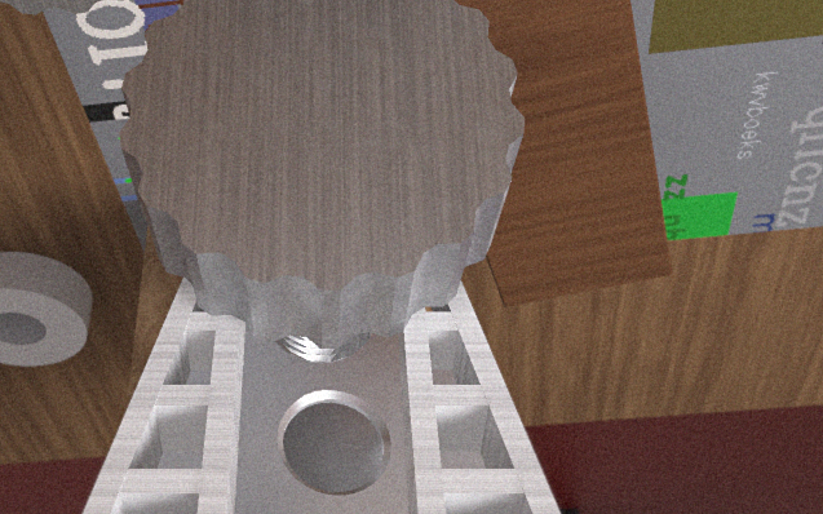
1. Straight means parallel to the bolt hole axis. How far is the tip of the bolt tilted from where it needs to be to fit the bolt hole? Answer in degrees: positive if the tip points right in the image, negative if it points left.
+4.4°

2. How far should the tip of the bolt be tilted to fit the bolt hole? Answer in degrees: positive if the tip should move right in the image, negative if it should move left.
-4.4°

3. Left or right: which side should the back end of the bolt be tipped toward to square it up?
Right

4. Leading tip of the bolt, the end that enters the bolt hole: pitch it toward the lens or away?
Toward the lens

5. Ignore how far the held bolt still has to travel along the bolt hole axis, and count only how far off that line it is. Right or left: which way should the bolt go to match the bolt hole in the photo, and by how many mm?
Right, 8.7 mm
